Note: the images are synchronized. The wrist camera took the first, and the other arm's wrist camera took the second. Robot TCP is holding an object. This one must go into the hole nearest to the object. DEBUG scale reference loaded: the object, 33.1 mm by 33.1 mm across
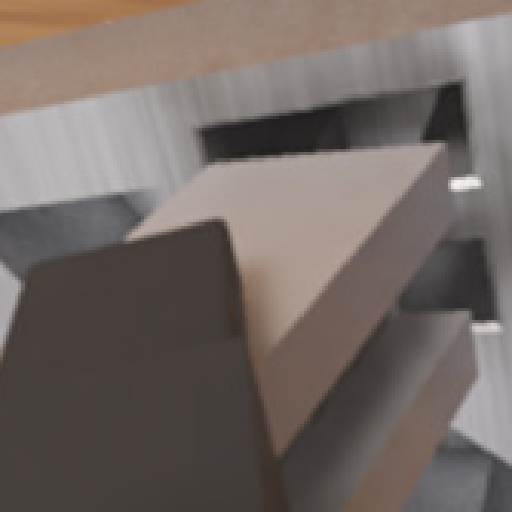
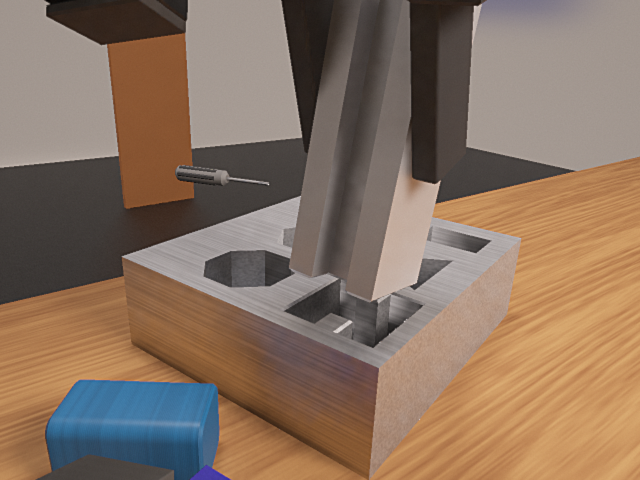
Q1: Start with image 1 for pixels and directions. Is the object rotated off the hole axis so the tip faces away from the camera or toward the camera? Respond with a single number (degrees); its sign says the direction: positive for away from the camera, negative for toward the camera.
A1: -3
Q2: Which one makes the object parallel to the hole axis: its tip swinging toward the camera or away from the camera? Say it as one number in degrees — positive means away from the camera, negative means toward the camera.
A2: 3
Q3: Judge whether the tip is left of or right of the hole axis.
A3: right
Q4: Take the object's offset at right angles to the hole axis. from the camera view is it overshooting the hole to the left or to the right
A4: to the right
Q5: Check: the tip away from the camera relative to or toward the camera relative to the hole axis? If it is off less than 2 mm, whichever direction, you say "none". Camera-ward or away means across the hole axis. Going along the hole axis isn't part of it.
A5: none
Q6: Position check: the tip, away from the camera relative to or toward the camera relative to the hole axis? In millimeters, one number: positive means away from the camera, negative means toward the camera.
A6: -1.4
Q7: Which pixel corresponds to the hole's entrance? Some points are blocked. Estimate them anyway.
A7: x=347, y=228
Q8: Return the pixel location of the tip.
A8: x=347, y=264
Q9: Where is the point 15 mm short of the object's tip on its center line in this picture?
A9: x=303, y=317
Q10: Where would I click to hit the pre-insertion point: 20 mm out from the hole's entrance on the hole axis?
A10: x=318, y=296
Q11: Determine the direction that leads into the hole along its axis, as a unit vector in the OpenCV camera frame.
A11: [0.34, -0.59, 0.73]
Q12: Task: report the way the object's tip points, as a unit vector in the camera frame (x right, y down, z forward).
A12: [0.51, -0.56, 0.65]
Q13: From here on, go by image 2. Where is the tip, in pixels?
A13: x=353, y=278
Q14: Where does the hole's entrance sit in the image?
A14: x=354, y=306
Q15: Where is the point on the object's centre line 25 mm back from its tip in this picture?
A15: x=367, y=209
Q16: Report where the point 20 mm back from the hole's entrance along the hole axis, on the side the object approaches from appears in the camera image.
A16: x=358, y=255
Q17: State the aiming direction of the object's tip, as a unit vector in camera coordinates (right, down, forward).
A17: [-0.17, 0.95, 0.24]
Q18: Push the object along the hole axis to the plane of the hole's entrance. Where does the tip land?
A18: x=351, y=308
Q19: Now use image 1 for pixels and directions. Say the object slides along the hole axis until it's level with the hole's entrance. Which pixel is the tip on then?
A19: x=363, y=225
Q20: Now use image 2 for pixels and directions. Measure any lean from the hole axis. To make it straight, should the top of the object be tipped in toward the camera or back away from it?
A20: It should be tipped 8 degrees in toward the camera.
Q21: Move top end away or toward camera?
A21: toward
